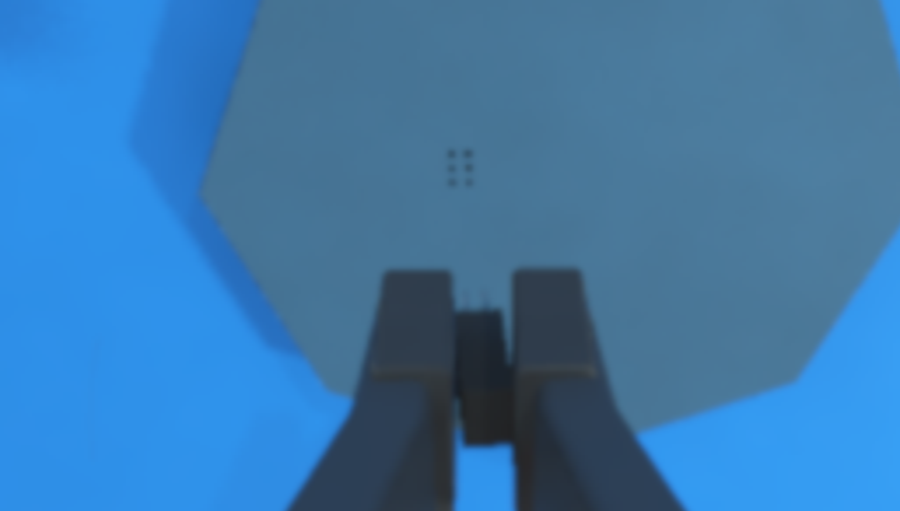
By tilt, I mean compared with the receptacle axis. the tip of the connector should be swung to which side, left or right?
right
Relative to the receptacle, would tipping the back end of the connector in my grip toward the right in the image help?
No
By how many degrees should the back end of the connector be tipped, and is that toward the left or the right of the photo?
4°, toward the left.
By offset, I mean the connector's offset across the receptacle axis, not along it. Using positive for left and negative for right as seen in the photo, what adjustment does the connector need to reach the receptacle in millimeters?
+2.3 mm
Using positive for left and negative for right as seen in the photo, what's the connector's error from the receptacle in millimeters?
-2.3 mm
